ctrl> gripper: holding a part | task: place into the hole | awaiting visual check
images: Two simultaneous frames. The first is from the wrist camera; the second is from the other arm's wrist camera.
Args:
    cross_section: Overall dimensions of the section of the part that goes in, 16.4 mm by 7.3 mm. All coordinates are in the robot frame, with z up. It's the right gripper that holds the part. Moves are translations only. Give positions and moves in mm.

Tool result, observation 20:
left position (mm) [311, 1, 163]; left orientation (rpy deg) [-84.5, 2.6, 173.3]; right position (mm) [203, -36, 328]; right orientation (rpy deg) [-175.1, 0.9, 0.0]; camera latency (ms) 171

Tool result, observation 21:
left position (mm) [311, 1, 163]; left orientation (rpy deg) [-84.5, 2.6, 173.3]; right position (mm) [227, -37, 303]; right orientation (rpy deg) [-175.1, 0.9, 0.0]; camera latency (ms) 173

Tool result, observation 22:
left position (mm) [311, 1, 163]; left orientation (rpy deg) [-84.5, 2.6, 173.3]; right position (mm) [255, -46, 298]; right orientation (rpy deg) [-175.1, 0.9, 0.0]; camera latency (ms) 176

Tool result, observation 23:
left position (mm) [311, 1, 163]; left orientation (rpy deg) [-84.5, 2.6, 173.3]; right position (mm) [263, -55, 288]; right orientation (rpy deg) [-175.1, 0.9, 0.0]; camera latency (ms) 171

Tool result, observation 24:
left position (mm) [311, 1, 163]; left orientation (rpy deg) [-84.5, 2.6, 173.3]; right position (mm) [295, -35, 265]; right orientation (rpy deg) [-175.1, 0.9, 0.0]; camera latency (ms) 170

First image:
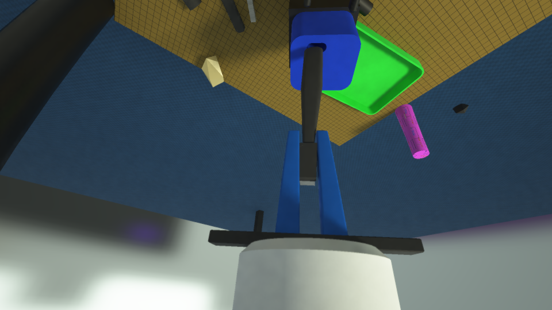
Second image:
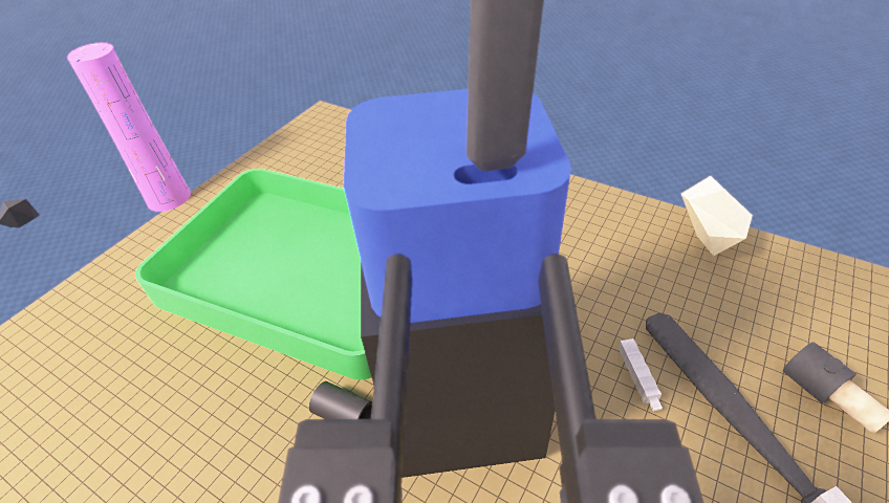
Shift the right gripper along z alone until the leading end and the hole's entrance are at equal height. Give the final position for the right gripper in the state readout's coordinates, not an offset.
[295, -35, 263]

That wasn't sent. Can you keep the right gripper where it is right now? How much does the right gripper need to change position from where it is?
[0, 0, 0]

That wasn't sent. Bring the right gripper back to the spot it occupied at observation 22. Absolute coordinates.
[255, -46, 298]

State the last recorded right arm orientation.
[-175.1, 0.9, 0.0]
